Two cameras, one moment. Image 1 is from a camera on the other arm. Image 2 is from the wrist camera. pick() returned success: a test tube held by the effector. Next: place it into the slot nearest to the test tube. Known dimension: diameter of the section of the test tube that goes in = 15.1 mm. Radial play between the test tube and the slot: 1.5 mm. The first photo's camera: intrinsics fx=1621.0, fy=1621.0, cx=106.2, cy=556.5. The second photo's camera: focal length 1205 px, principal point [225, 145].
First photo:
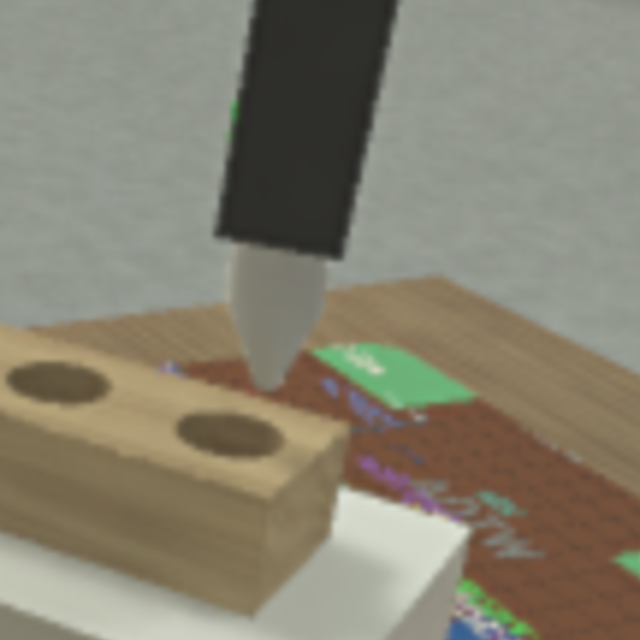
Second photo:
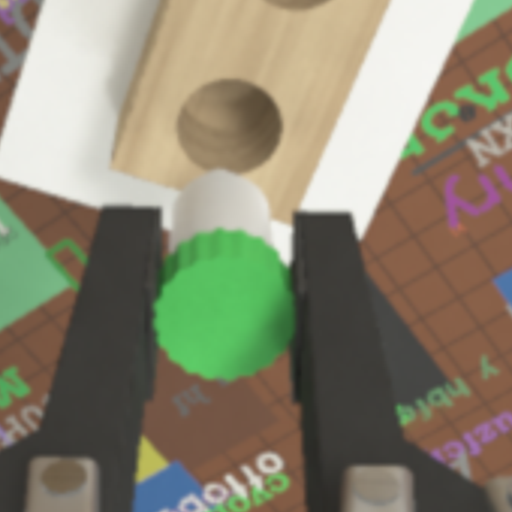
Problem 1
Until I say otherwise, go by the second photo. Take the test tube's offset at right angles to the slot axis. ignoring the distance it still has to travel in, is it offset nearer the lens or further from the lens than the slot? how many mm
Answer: further from the lens, 4.5 mm

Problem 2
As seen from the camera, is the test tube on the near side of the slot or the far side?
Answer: far

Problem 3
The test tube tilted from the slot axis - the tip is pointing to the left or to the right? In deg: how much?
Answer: 1 deg left

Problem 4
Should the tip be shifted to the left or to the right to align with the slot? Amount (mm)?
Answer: 2.0 mm right

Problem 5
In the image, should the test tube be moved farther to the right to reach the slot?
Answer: Yes
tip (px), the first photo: [266, 385]
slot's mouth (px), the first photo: [230, 434]
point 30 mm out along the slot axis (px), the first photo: [256, 254]
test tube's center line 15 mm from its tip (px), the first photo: [276, 293]
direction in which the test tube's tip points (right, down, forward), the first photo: [-0.06, 0.88, 0.47]
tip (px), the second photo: [218, 179]
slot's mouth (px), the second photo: [229, 128]
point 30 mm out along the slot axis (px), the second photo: [232, 215]
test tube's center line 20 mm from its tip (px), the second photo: [221, 237]
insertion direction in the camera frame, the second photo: [-0.01, -0.44, 0.90]
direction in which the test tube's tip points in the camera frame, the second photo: [-0.03, -0.40, 0.92]
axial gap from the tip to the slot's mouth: 10.0 mm
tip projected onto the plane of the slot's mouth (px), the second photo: [218, 152]
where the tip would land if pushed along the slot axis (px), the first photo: [257, 443]
